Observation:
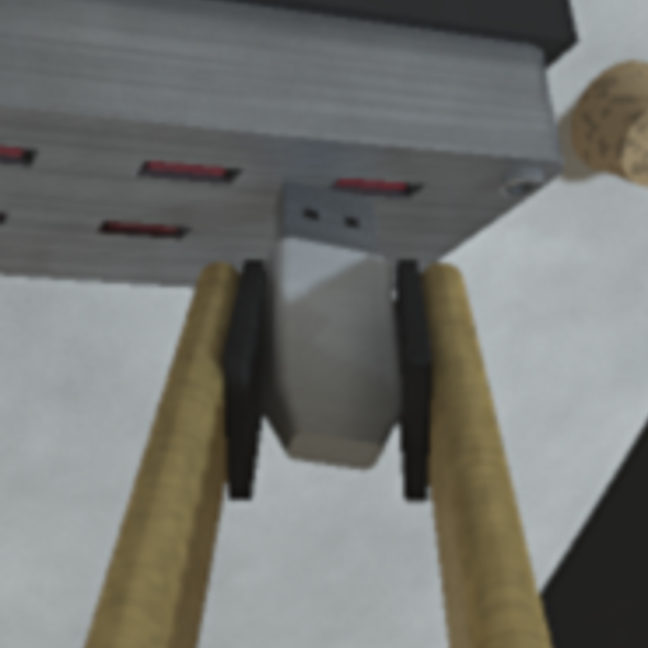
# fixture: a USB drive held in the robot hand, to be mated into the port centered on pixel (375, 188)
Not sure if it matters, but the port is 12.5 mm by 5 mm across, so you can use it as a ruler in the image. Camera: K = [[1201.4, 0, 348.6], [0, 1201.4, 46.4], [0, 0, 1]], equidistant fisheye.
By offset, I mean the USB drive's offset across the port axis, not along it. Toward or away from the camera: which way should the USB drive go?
Away from the camera
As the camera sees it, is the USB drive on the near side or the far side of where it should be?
the near side
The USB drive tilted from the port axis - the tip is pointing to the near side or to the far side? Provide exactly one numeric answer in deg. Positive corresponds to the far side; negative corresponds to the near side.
27
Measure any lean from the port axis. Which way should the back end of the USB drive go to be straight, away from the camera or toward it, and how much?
Away from the camera, 27 degrees.
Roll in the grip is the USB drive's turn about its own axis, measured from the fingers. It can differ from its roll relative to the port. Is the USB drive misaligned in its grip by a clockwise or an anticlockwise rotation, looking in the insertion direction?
Clockwise
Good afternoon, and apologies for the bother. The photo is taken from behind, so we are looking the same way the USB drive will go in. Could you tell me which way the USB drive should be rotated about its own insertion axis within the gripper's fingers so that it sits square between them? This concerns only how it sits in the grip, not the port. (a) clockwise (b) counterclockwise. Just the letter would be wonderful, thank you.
b
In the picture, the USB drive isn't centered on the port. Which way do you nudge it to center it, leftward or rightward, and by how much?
Rightward, 7 mm
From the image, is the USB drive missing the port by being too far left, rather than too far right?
Yes
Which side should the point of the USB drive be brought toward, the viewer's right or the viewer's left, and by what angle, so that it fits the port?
The viewer's left, 2°
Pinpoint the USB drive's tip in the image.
(324, 200)
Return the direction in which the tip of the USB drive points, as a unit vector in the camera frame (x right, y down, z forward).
[-0.04, -0.56, 0.83]
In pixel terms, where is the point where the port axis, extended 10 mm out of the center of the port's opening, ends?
(384, 261)
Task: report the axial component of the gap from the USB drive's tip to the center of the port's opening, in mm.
2
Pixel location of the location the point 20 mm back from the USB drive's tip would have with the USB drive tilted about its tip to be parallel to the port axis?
(339, 353)
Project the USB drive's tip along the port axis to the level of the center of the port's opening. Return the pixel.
(323, 186)
